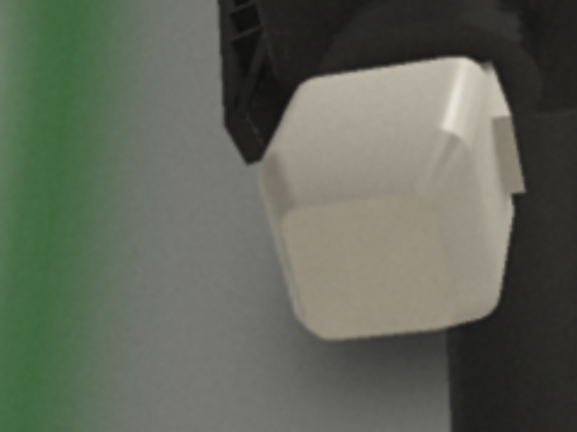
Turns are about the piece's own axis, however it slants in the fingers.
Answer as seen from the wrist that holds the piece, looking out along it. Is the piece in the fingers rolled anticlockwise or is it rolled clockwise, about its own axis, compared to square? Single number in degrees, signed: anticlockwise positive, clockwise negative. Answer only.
14
